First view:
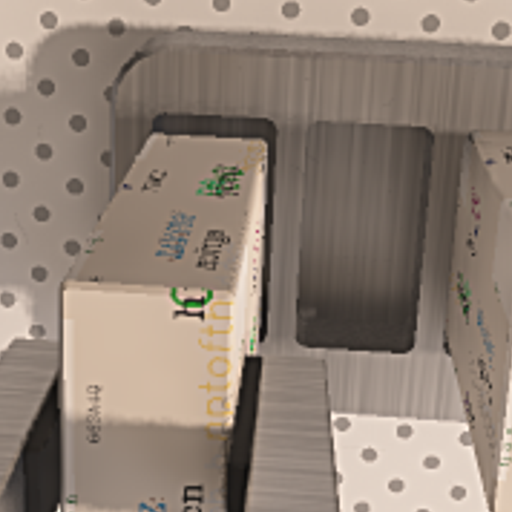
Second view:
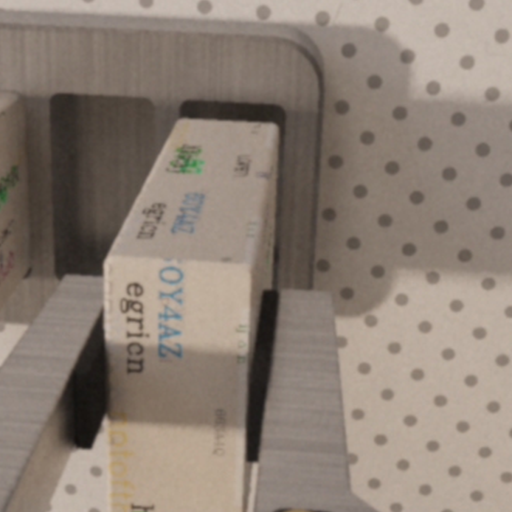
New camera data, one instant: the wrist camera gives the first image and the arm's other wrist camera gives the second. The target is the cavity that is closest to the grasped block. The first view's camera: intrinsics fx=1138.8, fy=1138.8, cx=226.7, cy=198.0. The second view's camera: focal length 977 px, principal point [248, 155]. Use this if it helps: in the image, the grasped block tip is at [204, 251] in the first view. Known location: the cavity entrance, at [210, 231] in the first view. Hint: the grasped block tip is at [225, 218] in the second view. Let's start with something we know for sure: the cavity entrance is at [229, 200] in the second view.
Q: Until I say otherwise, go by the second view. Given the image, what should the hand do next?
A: It's lined up and straight, so guide it straight in.
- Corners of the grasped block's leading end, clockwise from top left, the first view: [152, 136], [264, 143], [254, 360], [149, 353]
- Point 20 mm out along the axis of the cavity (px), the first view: [199, 270]
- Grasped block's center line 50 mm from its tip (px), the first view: [167, 377]
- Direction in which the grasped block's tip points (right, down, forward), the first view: [0.09, -0.30, 0.95]
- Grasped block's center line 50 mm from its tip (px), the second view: [195, 331]
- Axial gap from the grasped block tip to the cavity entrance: 10.7 mm
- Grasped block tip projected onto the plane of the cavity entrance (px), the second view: [229, 200]
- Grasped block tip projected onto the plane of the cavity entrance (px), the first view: [210, 231]
